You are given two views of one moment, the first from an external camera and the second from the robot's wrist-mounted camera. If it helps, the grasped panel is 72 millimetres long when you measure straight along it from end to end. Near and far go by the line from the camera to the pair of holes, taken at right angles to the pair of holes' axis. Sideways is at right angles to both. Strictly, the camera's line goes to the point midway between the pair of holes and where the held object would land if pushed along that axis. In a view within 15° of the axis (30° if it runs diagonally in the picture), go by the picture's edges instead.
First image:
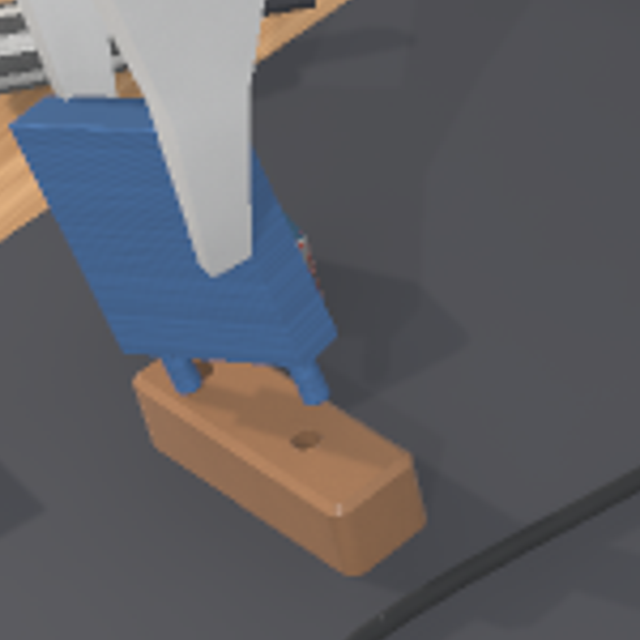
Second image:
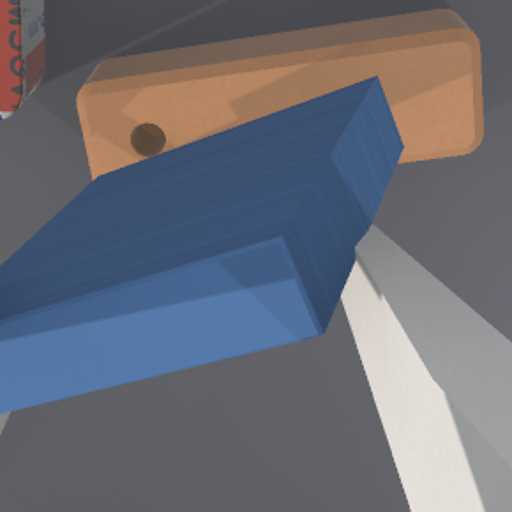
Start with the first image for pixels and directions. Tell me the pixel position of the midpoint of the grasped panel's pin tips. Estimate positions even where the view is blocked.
(253, 393)
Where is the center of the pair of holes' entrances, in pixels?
(252, 403)
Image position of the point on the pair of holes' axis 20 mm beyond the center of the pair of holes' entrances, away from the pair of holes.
(232, 336)
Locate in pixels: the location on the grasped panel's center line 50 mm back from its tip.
(161, 202)
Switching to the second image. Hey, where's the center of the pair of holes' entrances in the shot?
(248, 126)
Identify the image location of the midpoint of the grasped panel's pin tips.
(264, 134)
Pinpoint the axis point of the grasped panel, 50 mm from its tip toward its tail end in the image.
(165, 259)
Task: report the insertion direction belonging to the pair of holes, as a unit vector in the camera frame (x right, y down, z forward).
[0.07, -0.45, 0.89]
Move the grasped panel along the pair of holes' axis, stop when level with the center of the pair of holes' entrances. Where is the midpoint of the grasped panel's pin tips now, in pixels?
(264, 126)
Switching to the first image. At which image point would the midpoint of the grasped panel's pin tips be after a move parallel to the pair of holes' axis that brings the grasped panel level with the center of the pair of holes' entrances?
(258, 410)
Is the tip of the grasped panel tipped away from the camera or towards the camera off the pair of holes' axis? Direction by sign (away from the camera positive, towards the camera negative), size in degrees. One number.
-12
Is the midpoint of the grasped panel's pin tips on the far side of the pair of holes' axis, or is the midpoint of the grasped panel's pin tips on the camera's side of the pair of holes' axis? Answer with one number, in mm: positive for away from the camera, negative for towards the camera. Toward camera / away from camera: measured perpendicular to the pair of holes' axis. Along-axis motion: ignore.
-2.6
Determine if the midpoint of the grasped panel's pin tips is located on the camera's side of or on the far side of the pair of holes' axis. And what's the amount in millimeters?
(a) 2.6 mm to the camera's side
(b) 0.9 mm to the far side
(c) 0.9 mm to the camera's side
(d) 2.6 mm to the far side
a
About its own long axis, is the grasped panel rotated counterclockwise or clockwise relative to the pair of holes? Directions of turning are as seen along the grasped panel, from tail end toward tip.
Counterclockwise
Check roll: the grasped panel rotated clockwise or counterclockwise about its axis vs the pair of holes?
Counterclockwise
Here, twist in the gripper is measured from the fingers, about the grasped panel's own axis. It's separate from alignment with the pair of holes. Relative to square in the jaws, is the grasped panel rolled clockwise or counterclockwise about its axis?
Counterclockwise
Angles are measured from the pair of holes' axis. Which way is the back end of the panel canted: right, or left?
It's canted left.
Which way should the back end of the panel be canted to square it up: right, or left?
It should be canted right.
